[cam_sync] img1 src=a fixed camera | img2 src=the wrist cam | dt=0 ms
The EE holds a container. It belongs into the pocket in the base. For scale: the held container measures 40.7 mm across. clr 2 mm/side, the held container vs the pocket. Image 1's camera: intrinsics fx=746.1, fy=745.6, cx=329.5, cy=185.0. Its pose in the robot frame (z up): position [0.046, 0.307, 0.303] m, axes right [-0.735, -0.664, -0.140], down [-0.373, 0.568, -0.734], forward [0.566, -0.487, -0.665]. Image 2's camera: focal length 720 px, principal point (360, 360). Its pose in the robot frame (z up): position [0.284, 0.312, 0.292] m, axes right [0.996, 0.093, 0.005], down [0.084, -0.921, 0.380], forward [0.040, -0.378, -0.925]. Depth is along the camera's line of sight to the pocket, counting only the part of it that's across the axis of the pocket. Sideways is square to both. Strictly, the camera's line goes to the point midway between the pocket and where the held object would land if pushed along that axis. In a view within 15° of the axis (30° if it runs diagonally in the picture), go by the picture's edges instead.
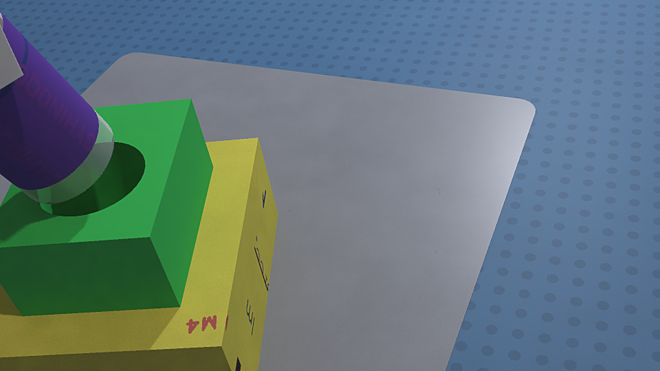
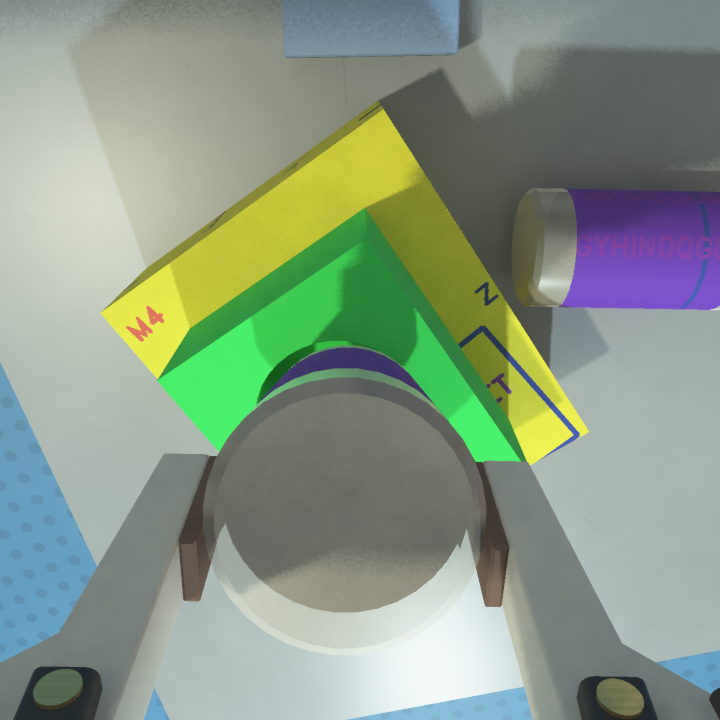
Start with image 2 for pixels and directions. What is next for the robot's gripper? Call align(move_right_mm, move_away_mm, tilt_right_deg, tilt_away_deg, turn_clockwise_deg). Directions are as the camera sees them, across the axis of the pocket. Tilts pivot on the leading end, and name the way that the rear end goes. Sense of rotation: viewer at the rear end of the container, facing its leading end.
align(-2.4, 3.4, 0, 18, 0)
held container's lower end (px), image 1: (71, 161)
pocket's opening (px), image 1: (90, 177)
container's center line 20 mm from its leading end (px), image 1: (39, 132)
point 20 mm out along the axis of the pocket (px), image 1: (72, 138)
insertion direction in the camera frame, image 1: [0.14, 0.73, 0.67]
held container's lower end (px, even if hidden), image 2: (347, 424)
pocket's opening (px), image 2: (338, 418)
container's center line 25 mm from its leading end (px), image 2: (346, 443)
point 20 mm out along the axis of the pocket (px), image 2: (336, 455)
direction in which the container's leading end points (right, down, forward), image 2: [-0.01, -0.08, 1.00]
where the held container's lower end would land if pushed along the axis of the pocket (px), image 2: (347, 407)
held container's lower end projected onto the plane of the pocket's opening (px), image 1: (80, 180)
